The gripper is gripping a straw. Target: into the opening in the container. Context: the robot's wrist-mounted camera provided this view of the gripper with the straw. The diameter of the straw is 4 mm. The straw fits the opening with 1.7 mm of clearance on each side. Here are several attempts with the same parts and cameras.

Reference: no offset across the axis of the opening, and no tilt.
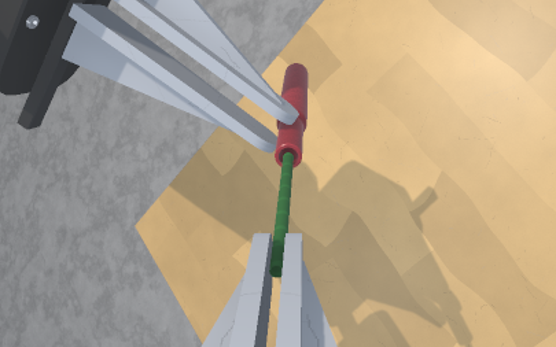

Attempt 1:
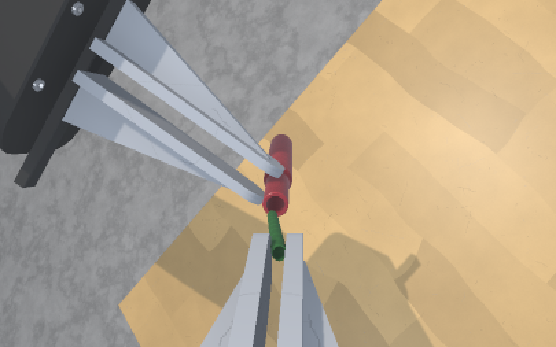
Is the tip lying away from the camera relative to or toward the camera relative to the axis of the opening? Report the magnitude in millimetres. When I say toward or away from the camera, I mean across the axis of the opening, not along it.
Away, 3.6 mm
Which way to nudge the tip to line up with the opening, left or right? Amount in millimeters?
Right, 0.8 mm
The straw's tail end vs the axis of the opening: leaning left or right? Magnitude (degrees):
Right, 2°
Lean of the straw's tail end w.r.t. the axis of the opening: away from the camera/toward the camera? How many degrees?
Toward, 12°
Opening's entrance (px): (275,204)
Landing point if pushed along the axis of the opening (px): (272,213)
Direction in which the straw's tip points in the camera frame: [-0.08, -0.15, 0.99]

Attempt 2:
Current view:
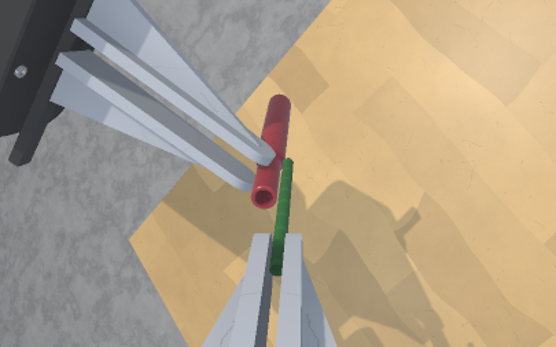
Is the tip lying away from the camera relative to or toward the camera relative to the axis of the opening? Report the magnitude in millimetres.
Toward, 17.3 mm
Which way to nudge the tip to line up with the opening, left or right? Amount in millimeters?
Left, 7.5 mm
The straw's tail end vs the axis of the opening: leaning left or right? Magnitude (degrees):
0°
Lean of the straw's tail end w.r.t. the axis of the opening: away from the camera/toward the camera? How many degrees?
Toward, 2°
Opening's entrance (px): (263,198)
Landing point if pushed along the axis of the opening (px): (288,161)
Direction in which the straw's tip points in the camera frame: [0.02, -0.49, 0.87]

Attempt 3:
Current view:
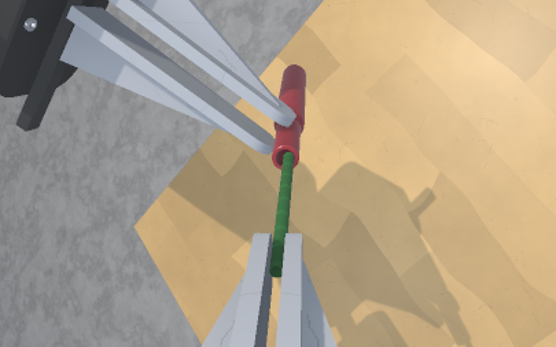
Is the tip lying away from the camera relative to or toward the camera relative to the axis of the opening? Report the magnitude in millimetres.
Toward, 1.2 mm
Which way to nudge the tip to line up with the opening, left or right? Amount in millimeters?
Left, 1.2 mm
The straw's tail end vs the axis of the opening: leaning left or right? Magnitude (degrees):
0°
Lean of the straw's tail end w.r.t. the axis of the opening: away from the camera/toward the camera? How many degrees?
0°
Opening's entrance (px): (285,158)
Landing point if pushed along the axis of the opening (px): (288,156)
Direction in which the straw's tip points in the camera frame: [0.02, -0.53, 0.85]

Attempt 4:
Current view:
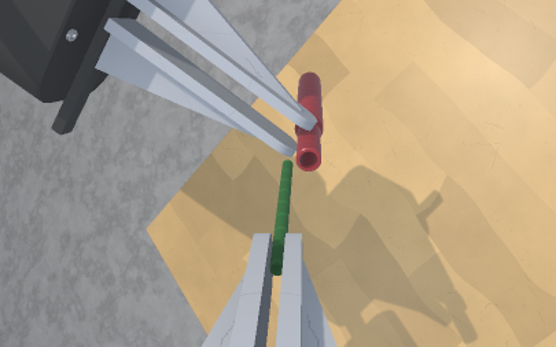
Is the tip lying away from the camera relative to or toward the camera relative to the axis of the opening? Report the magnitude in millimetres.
Toward, 3.1 mm
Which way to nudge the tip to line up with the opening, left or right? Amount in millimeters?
Right, 8.2 mm
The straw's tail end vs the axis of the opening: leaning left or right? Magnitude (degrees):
0°
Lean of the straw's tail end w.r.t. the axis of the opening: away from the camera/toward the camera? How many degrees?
Toward, 2°
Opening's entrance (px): (308,160)
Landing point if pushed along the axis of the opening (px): (288,152)
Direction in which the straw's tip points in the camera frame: [0.02, -0.48, 0.88]

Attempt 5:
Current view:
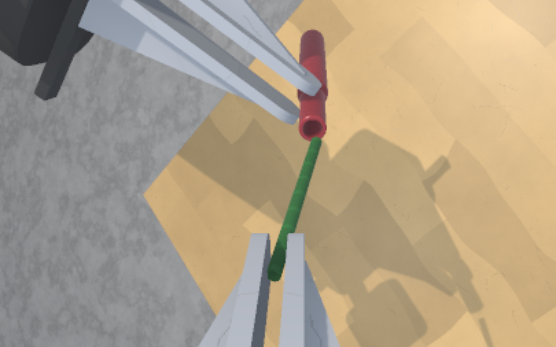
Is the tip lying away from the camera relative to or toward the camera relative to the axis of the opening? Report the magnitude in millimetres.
Away, 2.3 mm
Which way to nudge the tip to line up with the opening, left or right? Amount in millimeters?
Left, 1.4 mm
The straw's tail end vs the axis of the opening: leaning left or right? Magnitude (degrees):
Left, 9°
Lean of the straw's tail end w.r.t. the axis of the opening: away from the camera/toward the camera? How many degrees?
Away, 3°
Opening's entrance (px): (312,129)
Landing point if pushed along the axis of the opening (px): (316,134)
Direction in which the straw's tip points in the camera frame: [0.18, -0.61, 0.77]
